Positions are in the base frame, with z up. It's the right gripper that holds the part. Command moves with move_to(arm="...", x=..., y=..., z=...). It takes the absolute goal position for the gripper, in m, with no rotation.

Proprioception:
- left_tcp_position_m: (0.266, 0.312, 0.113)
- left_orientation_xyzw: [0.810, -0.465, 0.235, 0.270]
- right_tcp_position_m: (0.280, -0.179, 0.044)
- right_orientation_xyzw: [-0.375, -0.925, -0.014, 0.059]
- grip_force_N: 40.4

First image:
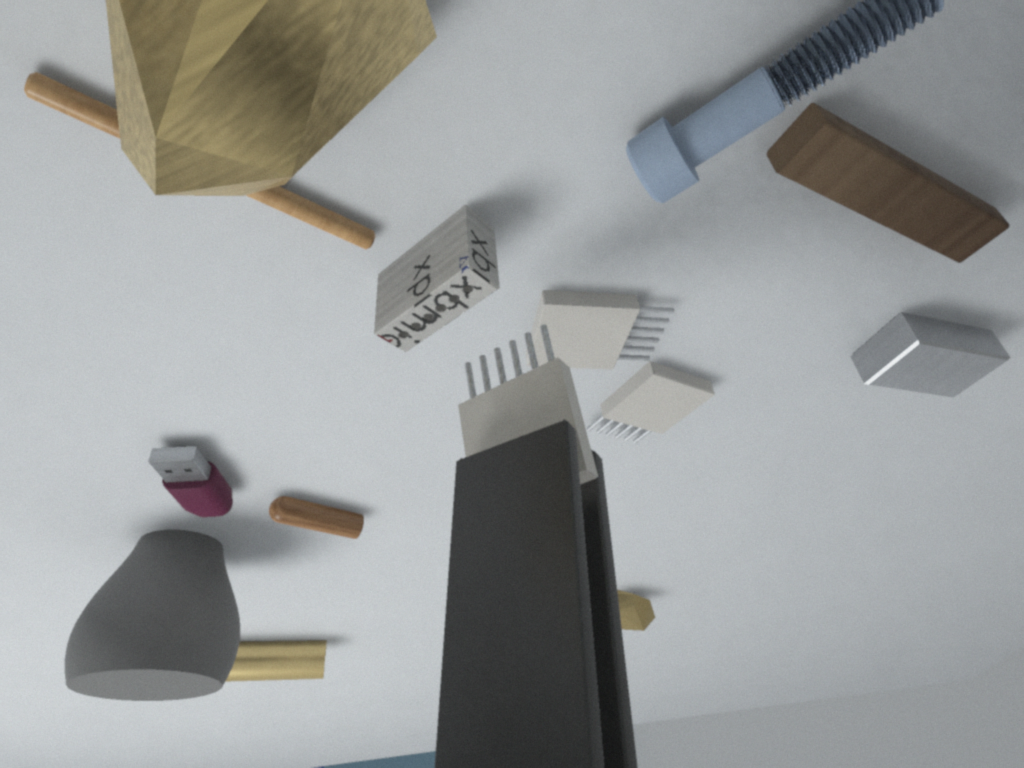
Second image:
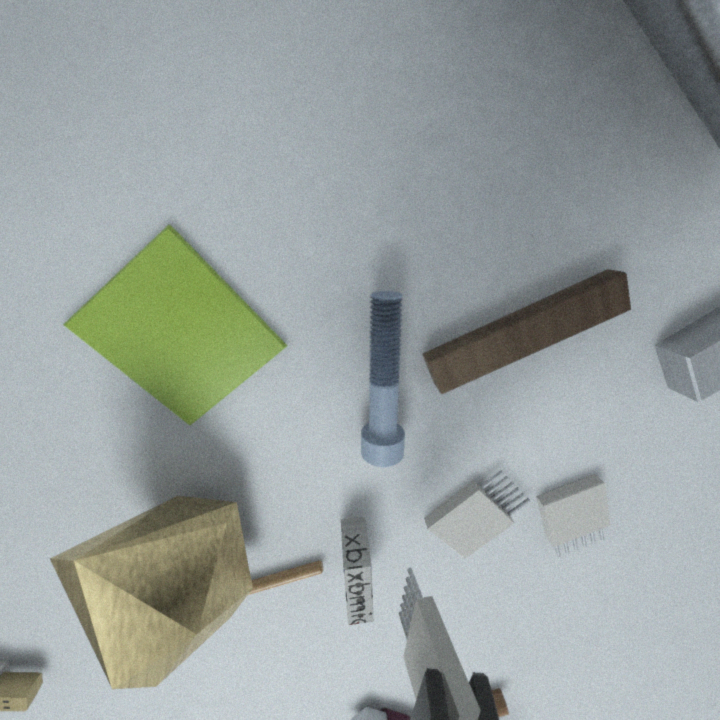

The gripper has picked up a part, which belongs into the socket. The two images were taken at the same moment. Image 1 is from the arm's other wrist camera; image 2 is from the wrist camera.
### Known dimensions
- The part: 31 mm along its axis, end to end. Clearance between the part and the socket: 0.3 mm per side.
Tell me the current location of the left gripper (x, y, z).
(0.266, 0.312, 0.113)

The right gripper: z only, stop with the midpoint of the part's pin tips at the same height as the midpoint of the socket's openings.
move_to(arm="right", x=0.280, y=-0.179, z=0.040)

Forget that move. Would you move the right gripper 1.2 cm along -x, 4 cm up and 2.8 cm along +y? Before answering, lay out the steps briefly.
Now at (0.280, -0.179, 0.044)
Move by (-0.012, 0.028, 0.040)
x: 0.280 - 0.012 = 0.268
y: -0.179 + 0.028 = -0.151
z: 0.044 + 0.040 = 0.084
Answer: move_to(arm="right", x=0.268, y=-0.151, z=0.084)
